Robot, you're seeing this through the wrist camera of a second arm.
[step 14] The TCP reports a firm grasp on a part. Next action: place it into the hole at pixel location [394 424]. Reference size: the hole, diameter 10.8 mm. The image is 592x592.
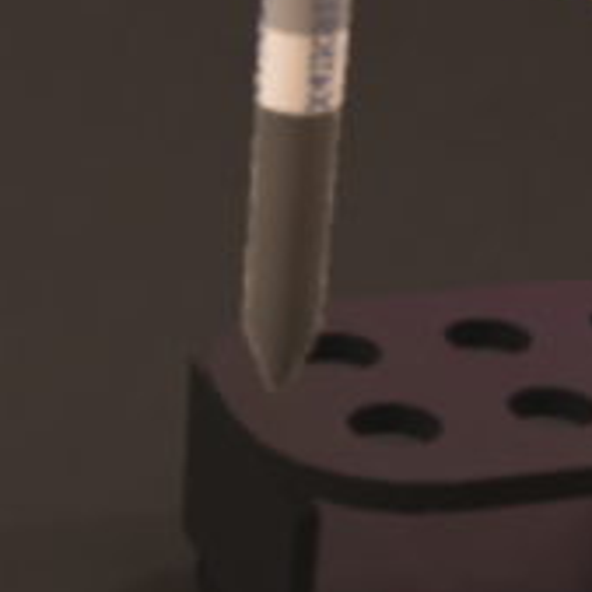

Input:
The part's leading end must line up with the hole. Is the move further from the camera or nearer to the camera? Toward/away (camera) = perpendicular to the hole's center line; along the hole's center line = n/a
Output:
further
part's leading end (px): (277, 389)
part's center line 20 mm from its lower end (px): (290, 208)
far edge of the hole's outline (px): (395, 402)
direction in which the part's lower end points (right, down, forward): [-0.01, 0.81, 0.58]
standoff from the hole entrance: 9.6 mm
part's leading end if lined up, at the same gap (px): (403, 345)
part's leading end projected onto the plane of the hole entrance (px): (271, 470)
